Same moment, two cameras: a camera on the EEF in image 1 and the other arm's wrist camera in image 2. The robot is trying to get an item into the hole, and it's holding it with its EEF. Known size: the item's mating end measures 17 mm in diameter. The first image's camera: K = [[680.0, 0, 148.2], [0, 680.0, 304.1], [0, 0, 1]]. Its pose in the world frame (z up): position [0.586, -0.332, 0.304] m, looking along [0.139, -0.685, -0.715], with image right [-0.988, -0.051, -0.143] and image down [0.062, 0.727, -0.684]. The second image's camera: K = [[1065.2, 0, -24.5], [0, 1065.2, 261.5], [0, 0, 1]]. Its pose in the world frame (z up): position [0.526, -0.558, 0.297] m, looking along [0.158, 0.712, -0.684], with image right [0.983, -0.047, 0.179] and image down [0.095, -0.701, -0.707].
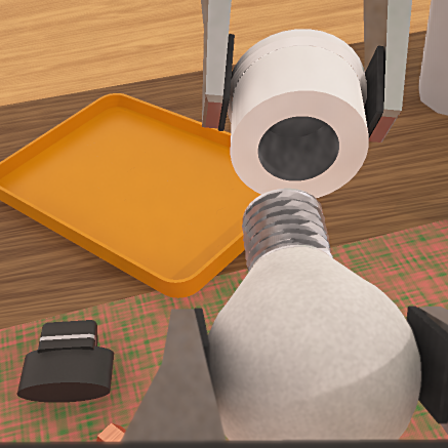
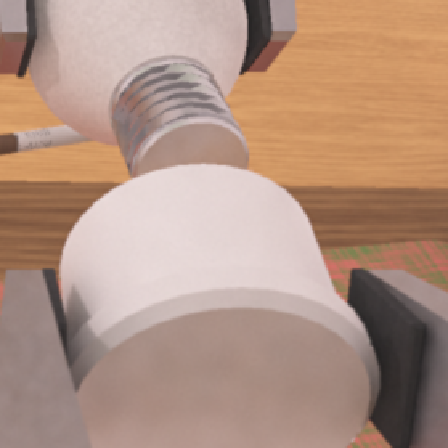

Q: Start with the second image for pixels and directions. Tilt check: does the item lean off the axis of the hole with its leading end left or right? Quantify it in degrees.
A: Right, 6°
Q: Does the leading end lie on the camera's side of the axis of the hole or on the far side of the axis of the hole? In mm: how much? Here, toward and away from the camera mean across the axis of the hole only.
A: Far side, 2.1 mm
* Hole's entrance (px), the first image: [298, 150]
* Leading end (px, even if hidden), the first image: [281, 216]
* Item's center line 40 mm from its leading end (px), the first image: [309, 377]
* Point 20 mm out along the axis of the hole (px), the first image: [301, 209]
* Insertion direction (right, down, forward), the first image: [0.10, -0.77, 0.63]
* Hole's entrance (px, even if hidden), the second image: [185, 266]
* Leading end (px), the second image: [191, 169]
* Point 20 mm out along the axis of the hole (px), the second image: [164, 171]
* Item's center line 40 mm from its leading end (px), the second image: [131, 32]
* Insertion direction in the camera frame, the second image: [0.00, 0.65, -0.76]
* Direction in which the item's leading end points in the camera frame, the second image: [0.10, 0.64, -0.76]
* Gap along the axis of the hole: 21.7 mm
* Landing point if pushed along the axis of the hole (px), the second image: [218, 272]
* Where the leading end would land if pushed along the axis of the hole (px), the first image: [279, 151]
